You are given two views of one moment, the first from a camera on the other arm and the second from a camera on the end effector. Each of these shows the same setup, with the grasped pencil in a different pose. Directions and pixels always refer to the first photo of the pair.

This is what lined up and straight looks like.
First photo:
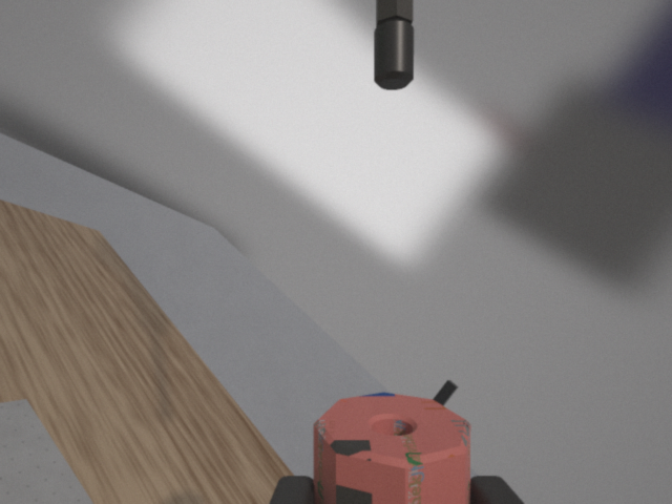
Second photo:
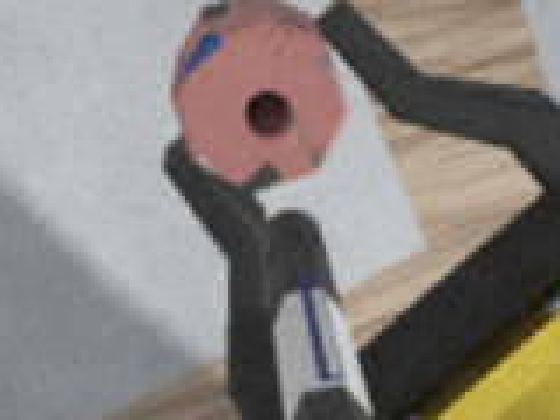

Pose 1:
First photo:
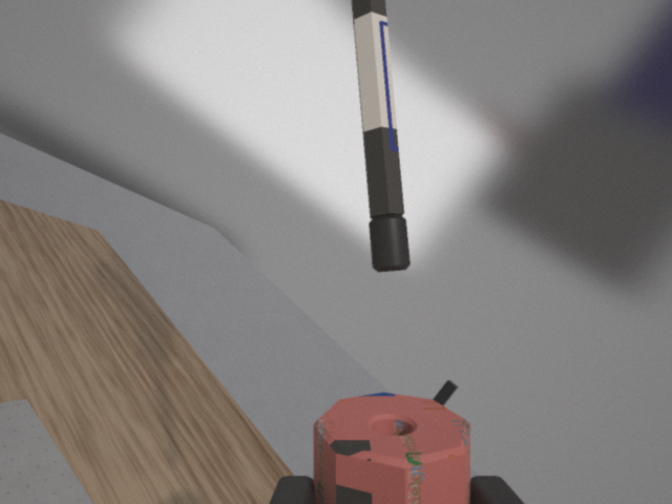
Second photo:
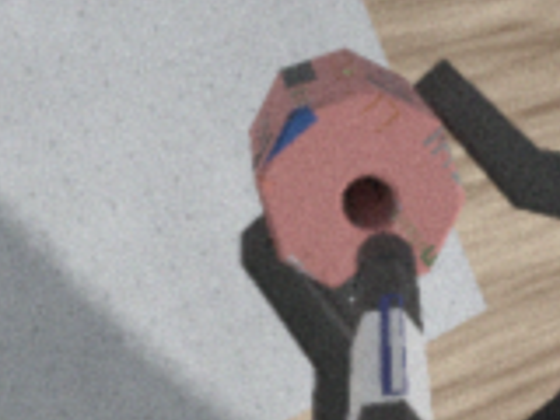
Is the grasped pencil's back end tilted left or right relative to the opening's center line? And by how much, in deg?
Left, 5.2 deg
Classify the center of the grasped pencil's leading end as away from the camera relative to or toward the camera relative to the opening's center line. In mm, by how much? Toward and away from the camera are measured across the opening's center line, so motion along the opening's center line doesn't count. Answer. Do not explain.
Away, 1.8 mm
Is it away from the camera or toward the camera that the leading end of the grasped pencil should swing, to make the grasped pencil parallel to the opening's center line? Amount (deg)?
Away, 4.3 deg
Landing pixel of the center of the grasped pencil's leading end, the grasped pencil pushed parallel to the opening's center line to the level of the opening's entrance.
(391, 419)
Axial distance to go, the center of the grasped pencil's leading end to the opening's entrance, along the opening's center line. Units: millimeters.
29.5 mm

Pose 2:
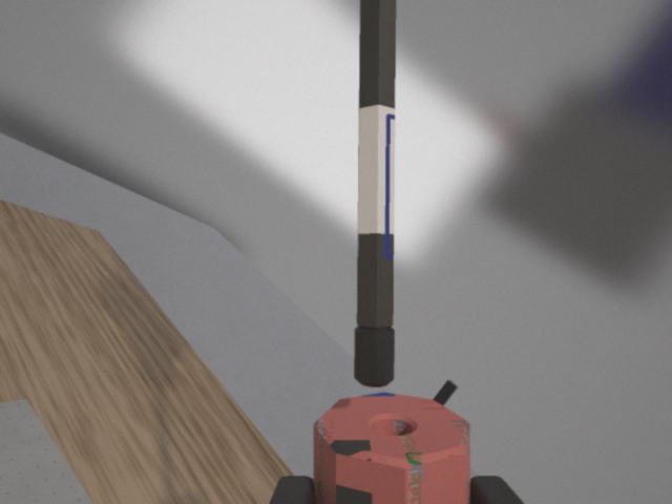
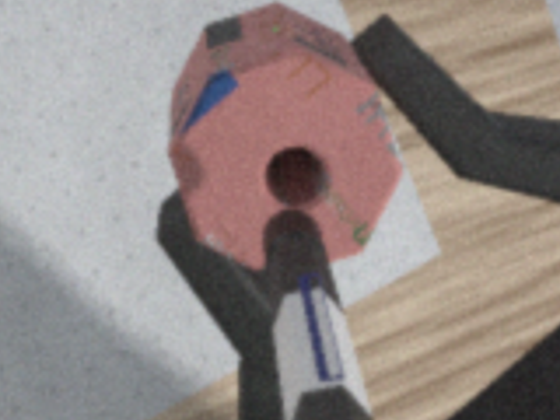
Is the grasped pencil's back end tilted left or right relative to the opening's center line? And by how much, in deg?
Right, 0.3 deg
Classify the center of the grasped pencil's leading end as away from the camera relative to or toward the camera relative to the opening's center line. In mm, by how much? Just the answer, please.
Toward, 3.0 mm
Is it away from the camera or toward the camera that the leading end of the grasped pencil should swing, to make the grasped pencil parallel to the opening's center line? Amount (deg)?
Away, 1.9 deg
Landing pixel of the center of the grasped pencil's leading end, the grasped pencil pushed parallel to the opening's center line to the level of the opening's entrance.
(373, 430)
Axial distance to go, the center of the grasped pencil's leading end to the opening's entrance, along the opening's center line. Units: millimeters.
9.0 mm

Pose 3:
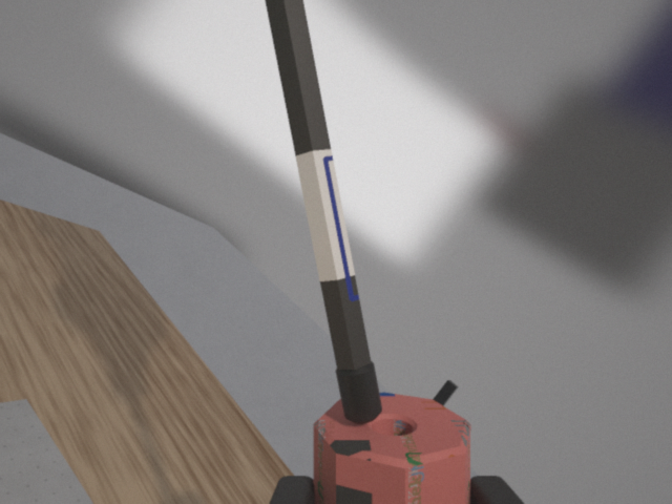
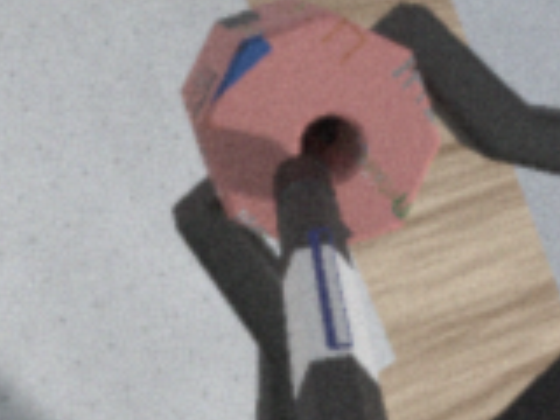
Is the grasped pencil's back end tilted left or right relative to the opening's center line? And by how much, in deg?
Left, 10.3 deg
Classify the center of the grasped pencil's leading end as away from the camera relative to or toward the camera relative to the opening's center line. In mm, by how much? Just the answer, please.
Toward, 0.8 mm
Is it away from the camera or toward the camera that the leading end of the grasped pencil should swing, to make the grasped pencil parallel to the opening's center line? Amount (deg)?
Toward, 4.8 deg
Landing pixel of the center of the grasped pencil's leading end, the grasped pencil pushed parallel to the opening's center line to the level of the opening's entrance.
(364, 424)
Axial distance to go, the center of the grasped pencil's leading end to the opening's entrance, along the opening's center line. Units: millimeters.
1.6 mm

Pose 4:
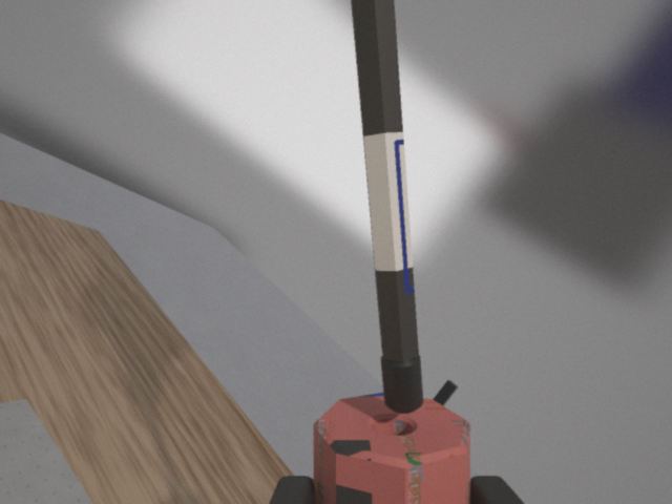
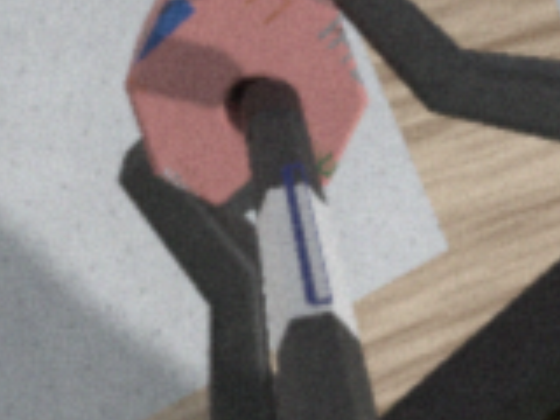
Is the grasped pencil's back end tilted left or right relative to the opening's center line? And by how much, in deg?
Left, 4.5 deg
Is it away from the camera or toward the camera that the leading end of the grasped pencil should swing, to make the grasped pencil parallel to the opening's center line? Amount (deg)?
Toward, 10.1 deg
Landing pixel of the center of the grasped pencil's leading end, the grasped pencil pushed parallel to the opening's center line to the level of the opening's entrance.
(404, 424)
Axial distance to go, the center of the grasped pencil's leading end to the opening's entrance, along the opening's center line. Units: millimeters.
3.7 mm

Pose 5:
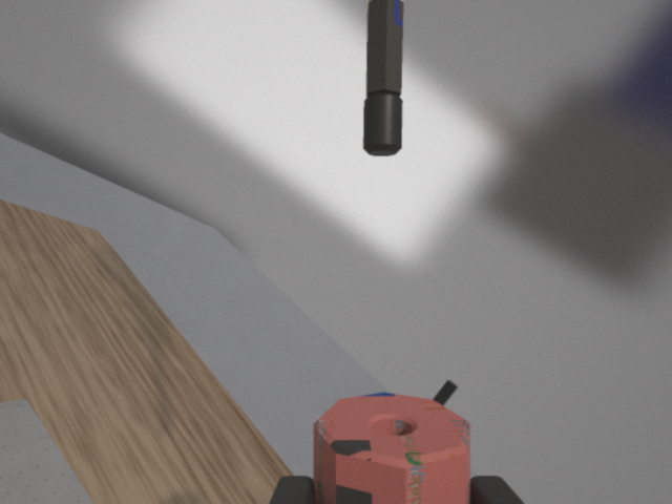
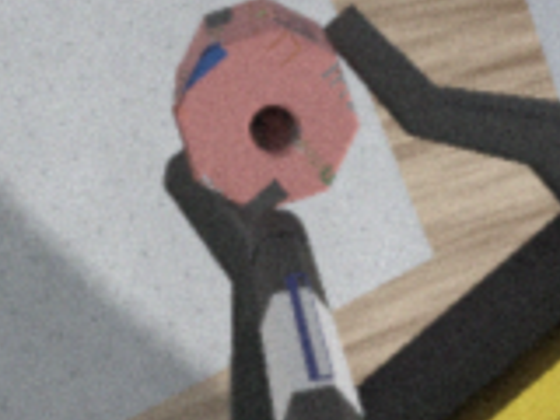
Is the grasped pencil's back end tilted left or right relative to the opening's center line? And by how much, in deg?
Right, 1.0 deg
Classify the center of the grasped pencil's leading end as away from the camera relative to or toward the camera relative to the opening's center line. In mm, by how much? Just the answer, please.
Away, 1.0 mm
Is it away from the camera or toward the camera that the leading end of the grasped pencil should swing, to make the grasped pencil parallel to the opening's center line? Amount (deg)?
Toward, 0.7 deg
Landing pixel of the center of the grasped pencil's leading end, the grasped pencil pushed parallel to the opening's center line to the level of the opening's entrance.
(381, 421)
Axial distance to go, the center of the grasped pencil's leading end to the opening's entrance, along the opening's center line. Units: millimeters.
52.2 mm
